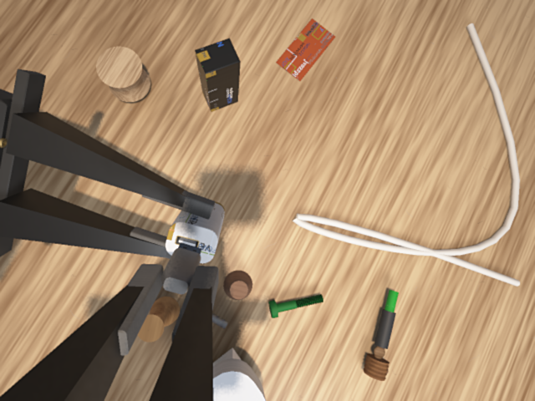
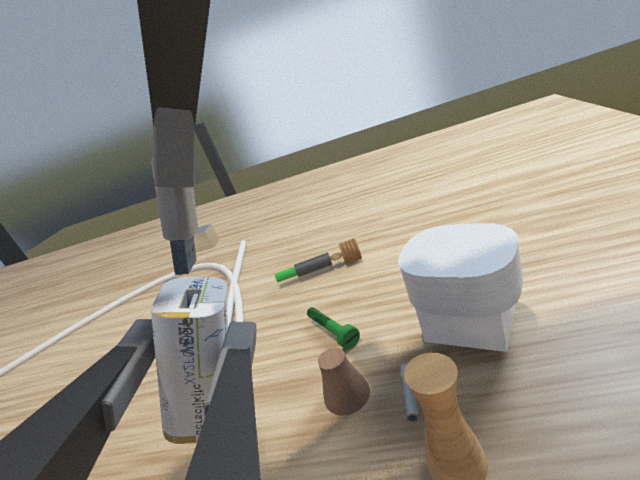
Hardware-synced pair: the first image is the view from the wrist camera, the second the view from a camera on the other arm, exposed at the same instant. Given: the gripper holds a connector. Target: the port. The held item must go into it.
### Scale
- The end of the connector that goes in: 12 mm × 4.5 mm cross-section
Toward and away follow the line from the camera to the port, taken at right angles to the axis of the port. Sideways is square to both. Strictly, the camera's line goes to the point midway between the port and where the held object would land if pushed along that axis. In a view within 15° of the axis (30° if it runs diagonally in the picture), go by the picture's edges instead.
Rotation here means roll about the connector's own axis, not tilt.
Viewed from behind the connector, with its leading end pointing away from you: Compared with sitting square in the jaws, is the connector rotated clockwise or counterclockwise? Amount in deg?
17° clockwise

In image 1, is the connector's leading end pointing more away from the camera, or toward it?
Away

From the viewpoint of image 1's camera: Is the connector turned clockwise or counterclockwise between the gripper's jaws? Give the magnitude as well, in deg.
17° clockwise

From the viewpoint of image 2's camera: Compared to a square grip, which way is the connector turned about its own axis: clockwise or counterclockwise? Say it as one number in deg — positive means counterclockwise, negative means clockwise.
-17
